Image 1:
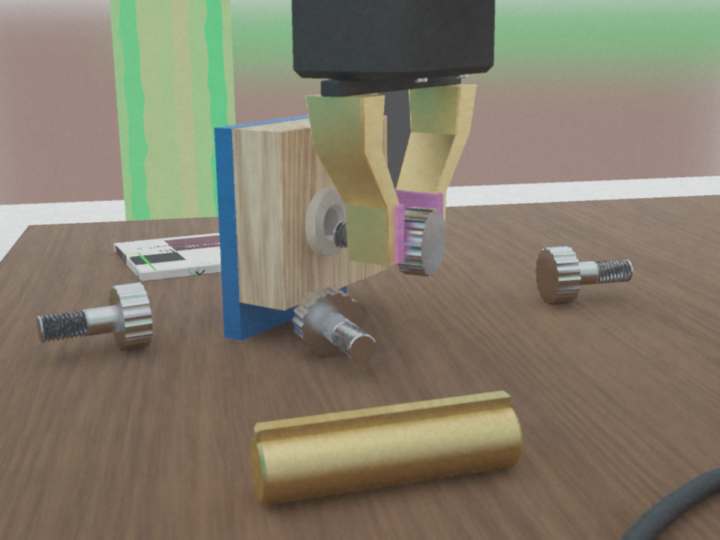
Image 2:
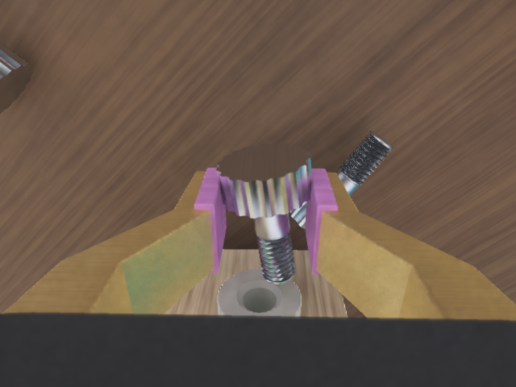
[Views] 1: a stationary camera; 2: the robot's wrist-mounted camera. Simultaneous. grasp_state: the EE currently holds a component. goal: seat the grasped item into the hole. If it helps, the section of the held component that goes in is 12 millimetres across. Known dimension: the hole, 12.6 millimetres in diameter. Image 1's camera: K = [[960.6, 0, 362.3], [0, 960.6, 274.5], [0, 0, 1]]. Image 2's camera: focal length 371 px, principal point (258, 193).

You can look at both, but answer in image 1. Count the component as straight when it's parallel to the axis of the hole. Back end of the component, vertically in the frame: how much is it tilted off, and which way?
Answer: 2°, up
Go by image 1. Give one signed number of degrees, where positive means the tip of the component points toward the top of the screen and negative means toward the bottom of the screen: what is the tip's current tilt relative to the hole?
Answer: -2
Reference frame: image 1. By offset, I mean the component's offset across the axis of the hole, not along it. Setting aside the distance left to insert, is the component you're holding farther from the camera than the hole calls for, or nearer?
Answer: Nearer
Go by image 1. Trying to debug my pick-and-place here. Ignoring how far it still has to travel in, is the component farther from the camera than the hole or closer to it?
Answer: Closer
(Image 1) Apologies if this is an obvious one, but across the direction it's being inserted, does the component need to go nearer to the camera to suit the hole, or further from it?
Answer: further
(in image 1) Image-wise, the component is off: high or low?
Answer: Low
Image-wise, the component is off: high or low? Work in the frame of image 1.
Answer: Low
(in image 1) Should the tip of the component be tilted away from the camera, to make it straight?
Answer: Yes
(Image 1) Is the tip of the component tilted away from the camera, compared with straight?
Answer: No
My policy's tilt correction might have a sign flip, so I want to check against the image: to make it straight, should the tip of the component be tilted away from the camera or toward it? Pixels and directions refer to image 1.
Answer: The tip should be tilted away from the camera.
